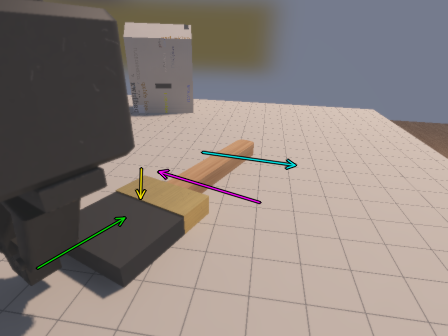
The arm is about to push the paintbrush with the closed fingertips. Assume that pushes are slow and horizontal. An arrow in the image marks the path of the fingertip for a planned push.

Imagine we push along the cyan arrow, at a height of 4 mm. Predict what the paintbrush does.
It slides, and turns clockwise by about 35° (seen from above).
